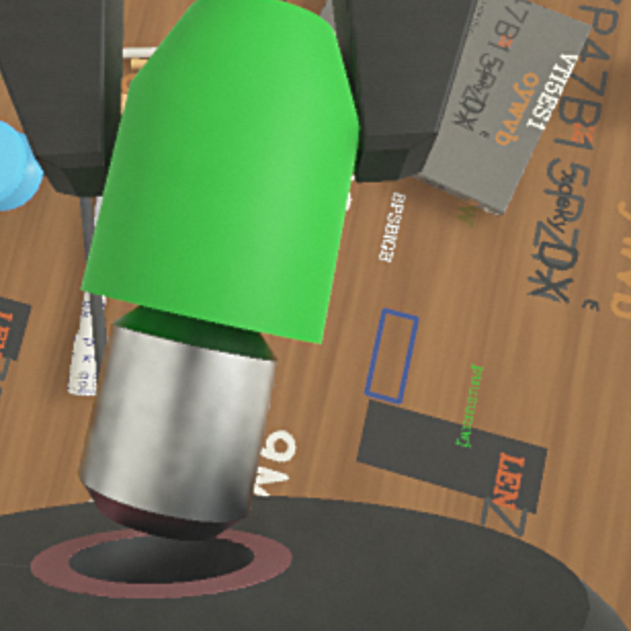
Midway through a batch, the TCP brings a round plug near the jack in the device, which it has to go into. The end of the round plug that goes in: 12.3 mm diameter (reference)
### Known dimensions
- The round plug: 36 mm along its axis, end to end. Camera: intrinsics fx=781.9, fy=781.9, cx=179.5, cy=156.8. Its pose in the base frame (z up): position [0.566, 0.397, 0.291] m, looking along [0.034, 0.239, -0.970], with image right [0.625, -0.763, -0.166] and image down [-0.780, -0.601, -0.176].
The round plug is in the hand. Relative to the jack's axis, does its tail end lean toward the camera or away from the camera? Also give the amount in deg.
Toward, 3.7°

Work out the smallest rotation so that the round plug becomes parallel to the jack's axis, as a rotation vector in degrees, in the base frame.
[0, 1, 14]

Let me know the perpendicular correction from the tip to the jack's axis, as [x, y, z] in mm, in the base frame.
[-0.1, 0.0, -1.5]

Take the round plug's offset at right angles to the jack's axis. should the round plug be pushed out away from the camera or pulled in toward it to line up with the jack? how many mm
pushed out away from the camera, 1.5 mm

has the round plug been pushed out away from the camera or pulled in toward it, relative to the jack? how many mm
pulled in toward the camera, 1.5 mm

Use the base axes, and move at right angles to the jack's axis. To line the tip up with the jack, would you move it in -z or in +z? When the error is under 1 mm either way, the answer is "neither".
-z

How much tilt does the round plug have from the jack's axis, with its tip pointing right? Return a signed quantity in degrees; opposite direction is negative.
-13.8

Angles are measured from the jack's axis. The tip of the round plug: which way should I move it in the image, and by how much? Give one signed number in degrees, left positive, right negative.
-13.8°

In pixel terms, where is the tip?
(157, 517)

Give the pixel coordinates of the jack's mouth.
(161, 557)

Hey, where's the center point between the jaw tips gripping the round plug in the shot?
(233, 174)

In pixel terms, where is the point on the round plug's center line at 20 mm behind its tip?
(216, 234)

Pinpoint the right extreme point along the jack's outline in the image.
(254, 553)

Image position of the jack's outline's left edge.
(68, 560)

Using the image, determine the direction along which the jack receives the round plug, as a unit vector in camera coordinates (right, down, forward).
[0.03, 0.97, -0.23]

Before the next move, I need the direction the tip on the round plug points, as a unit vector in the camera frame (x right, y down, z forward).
[-0.21, 0.96, -0.17]

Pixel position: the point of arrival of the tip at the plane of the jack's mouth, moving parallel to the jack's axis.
(158, 562)
